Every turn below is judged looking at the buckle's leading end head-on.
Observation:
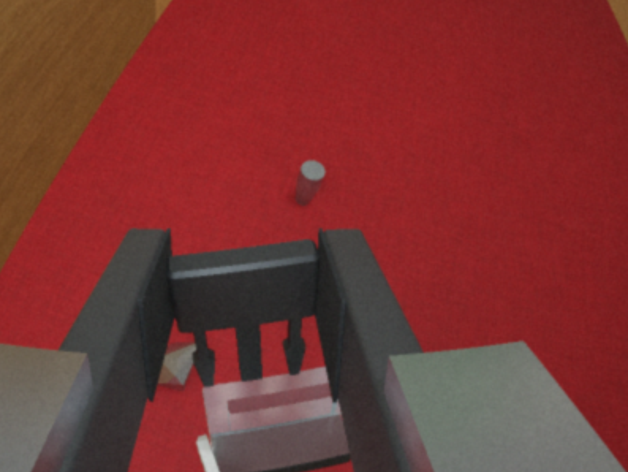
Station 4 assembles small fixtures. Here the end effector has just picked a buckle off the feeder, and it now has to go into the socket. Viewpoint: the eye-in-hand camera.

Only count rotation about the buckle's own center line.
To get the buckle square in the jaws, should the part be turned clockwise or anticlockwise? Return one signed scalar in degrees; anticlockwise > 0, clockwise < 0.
8

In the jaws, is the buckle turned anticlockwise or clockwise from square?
clockwise
